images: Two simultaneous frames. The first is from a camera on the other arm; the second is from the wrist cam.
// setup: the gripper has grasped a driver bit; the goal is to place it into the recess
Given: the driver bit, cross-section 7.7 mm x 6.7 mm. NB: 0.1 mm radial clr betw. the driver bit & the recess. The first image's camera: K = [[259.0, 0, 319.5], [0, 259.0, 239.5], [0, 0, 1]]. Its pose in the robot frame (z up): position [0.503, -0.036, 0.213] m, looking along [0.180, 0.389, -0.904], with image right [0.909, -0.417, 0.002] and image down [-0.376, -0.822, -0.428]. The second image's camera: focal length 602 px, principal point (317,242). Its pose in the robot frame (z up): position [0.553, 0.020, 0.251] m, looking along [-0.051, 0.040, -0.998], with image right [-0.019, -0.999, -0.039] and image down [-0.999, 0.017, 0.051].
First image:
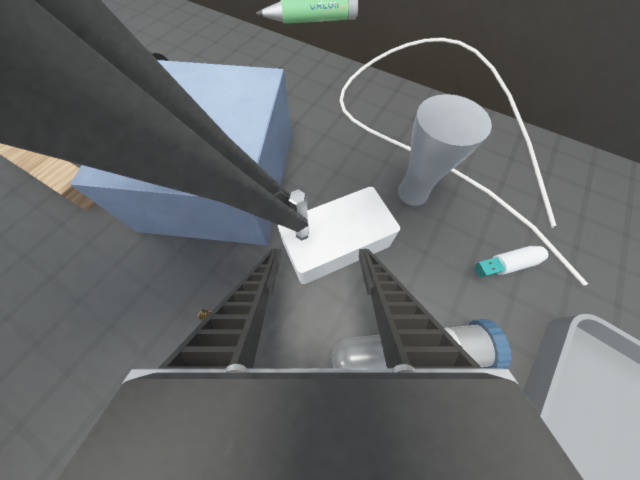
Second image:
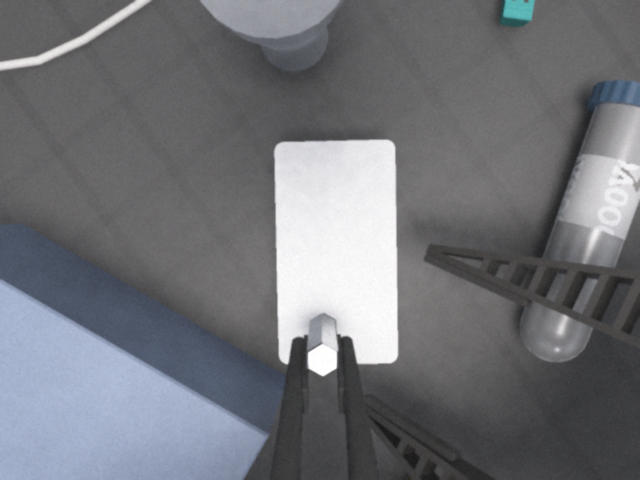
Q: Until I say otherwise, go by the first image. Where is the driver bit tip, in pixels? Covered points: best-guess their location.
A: (302,231)
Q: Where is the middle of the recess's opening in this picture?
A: (302,234)
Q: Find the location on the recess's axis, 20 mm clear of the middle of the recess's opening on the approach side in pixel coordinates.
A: (299,215)
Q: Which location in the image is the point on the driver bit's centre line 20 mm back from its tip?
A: (299,213)
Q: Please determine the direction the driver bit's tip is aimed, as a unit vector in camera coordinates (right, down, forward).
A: [0.00, 0.39, 0.92]
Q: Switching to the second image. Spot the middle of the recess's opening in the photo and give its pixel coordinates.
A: (324,327)
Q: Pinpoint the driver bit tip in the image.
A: (321,326)
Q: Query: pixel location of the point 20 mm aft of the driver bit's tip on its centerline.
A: (322,344)
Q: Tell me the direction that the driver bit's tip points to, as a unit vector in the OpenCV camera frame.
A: [0.00, -0.07, 1.00]
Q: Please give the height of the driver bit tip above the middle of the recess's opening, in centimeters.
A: 0.20
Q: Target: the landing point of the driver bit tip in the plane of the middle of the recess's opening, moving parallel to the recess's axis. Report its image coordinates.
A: (322,325)
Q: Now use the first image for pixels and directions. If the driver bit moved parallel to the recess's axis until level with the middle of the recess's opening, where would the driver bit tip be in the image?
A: (302,233)
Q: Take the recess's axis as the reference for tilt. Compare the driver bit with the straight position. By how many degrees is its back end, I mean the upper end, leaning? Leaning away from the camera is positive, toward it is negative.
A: -2°
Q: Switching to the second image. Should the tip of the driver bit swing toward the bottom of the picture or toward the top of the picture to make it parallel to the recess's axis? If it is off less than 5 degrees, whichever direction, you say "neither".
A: neither
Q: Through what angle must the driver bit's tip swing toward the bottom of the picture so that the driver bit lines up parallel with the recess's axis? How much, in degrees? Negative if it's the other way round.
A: +1
